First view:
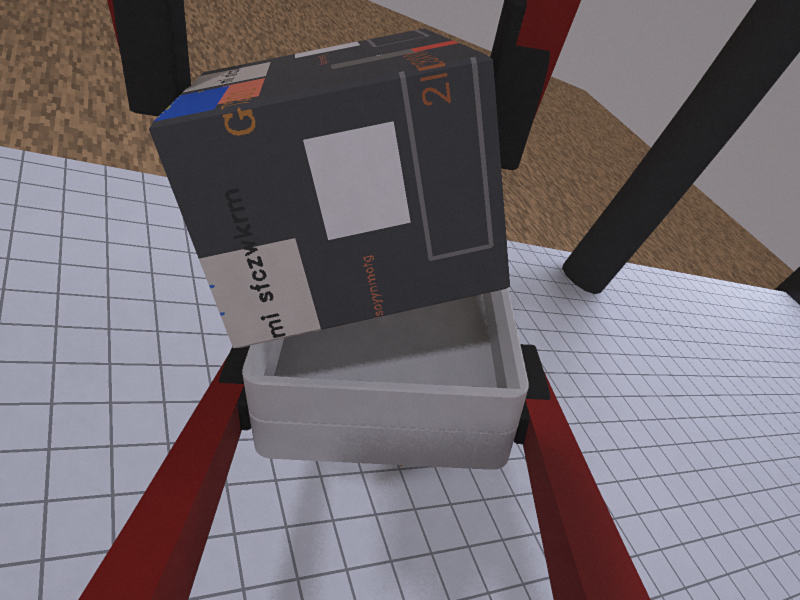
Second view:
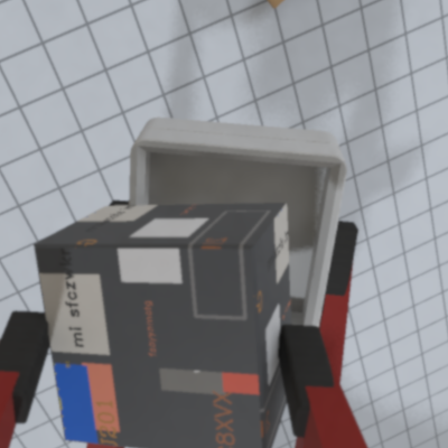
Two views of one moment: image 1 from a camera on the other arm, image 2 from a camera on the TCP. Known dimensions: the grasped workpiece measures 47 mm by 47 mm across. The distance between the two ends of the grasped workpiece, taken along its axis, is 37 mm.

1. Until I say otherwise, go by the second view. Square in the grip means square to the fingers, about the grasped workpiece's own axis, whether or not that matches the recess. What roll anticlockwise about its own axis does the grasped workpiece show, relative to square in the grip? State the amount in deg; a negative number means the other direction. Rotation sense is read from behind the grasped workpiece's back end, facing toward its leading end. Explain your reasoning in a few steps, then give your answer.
Across its leading end, its midline runs from (119, 290) to (288, 295)
Square in the fingers, that would run from (118, 278) to (287, 308)
So it's rolled about 9° anticlockwise
=> 9
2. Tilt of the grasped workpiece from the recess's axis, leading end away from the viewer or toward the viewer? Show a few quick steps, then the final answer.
Leading end at (199, 292)
30 mm back along its center line: (160, 340)
If it were straight, that would be at (188, 359)
The difference has a component of 13.0 px toward the viewer
At about 3.82 px/mm, that's 13.0 / 3.82 = 3.4 mm
Its back end leans asin(3.4 / 30) = 7° that way, so its leading end points away from the viewer
=> Away
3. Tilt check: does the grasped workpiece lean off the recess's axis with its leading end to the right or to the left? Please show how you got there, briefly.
Leading end at (199, 292)
30 mm back along its center line: (160, 340)
If it were straight, that would be at (188, 359)
The difference has a component of 30.5 px to the left
At about 4.6 px/mm, that's 30.5 / 4.6 = 6.6 mm
Its back end leans asin(6.6 / 30) = 13° that way, so its leading end points to the right
=> Right
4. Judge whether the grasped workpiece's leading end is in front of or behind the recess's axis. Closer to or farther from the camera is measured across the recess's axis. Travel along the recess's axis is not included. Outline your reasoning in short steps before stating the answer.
The second view: leading end at (199, 292), recess at (228, 246)
The first view: leading end at (361, 260), recess at (390, 298)
Let g be the gap along the axis, d the offset away from the second view's camera, and s the offset to the right in the second view
s ≈ -6.1 mm
In the second view it looks 12.6 mm out along the axis: 0.42 g + 0.91 d + 0.04 s = 12.6
In the first view it looks 7.5 mm out along the axis: 0.79 g - 0.62 d - 0.02 s = 7.5
Solving: g = 15.0 mm, d = 7.2 mm
=> Behind
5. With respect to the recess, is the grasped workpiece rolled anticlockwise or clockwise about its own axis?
Anticlockwise
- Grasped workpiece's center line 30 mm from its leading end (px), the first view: (327, 109)
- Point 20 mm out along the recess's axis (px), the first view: (394, 222)
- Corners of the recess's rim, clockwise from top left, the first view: (301, 236), (485, 247), (509, 381), (262, 368)
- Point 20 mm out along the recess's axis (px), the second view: (225, 280)
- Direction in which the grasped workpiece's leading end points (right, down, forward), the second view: [0.31, -0.31, 0.90]
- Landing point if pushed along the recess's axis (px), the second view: (204, 266)
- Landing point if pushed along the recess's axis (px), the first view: (360, 317)
